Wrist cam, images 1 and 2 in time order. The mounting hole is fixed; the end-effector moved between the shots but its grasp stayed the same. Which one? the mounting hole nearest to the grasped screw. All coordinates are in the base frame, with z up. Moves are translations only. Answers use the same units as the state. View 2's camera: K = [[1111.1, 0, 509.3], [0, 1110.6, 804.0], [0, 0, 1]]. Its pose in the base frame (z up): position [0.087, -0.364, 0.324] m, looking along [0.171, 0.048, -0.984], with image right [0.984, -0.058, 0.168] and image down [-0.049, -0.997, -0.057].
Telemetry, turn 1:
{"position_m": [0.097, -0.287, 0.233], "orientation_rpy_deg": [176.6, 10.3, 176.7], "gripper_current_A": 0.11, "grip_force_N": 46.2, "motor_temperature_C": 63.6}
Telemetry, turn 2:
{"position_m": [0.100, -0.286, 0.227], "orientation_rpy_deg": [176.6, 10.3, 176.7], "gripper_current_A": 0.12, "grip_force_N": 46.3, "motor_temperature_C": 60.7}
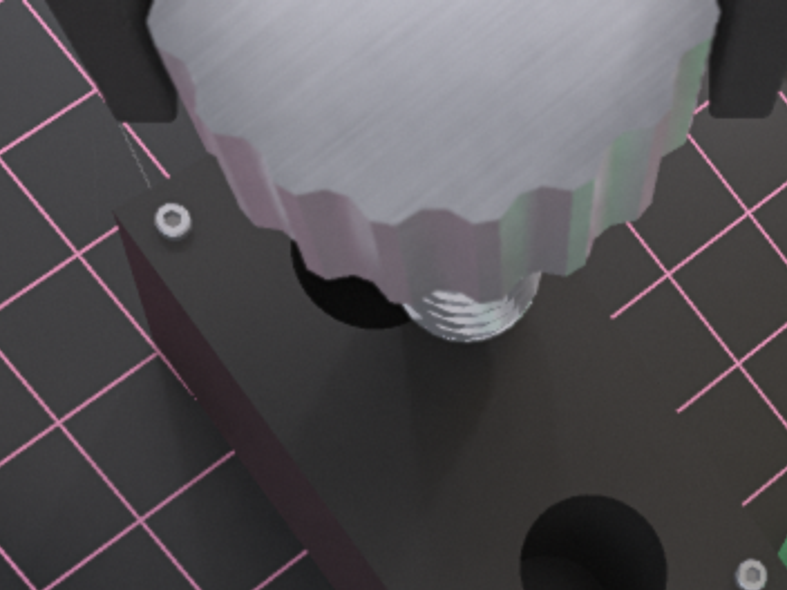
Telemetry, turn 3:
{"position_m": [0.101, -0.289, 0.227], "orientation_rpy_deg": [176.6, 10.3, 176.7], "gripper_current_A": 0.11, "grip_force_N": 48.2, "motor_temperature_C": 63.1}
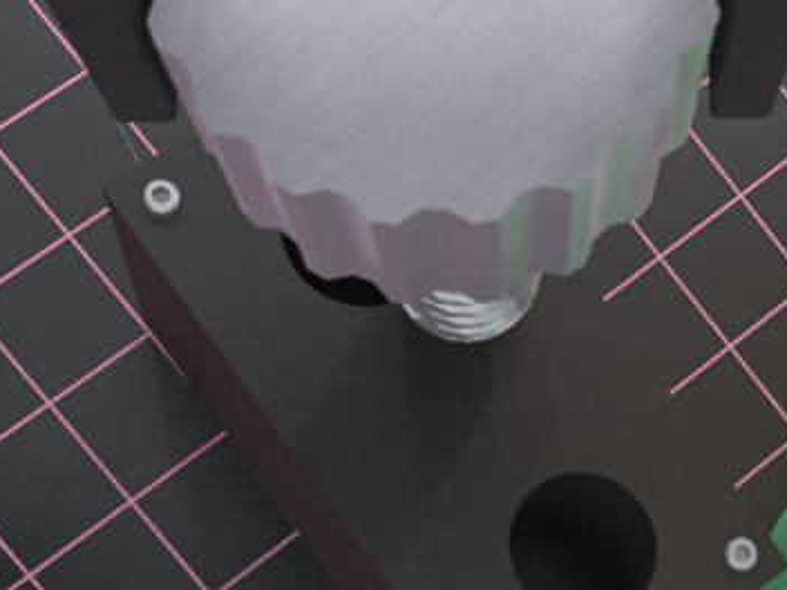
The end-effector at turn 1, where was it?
[0.097, -0.287, 0.233]
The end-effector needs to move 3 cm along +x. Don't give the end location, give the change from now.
[0.030, 0.000, 0.000]
